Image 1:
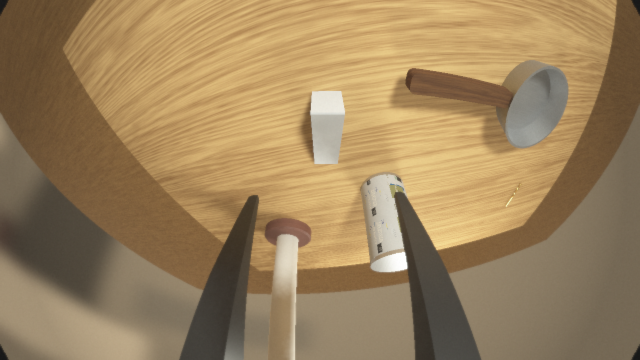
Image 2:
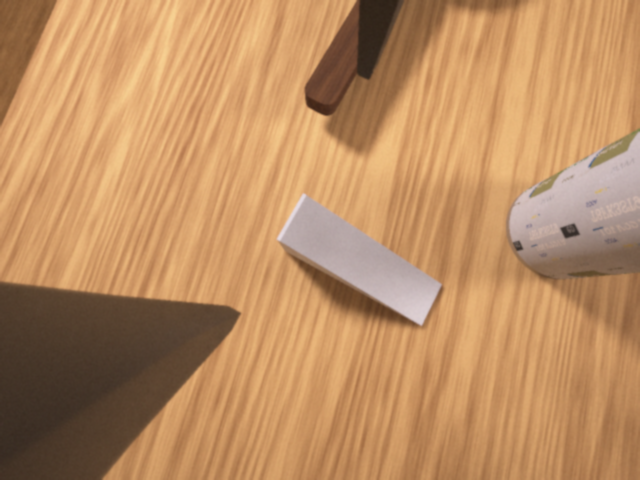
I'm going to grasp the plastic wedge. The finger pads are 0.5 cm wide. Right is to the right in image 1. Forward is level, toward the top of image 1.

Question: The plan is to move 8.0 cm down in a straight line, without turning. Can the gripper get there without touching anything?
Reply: Yes
